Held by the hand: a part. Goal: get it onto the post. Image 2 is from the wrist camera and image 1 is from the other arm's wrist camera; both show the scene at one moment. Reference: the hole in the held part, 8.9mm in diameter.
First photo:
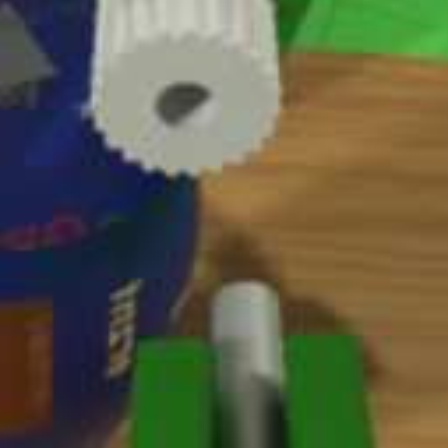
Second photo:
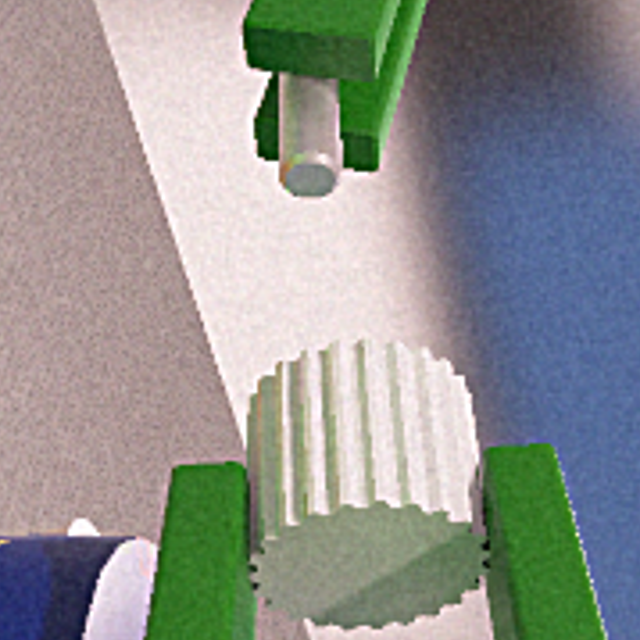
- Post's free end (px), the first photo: (244, 300)
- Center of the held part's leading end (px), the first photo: (186, 106)
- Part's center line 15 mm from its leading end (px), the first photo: (185, 44)
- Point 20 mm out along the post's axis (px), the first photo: (240, 195)
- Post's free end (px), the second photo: (310, 180)
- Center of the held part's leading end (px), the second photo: (359, 410)
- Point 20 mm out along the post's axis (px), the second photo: (313, 288)
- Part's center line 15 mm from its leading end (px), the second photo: (366, 513)
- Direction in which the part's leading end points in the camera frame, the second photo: [-0.09, -0.75, 0.66]
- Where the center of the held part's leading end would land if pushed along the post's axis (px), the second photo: (349, 217)
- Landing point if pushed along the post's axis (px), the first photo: (186, 276)
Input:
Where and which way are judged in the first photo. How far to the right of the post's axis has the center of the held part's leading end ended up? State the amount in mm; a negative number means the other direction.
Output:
-7.4
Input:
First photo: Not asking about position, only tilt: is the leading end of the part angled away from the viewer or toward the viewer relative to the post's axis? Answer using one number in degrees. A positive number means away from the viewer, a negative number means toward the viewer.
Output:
1.0
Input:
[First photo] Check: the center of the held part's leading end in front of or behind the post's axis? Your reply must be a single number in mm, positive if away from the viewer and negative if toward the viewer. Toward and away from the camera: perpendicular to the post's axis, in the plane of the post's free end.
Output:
-4.7
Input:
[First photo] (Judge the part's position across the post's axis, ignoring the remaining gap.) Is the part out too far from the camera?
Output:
No
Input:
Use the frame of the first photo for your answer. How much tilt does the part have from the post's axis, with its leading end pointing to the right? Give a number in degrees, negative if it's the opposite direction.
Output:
0.1
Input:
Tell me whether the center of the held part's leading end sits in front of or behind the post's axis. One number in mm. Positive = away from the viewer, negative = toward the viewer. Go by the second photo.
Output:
7.2
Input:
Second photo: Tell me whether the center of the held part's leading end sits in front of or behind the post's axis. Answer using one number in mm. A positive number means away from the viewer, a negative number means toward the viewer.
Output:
7.2
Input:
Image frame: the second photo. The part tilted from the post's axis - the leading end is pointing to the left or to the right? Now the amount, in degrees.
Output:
1.0° left
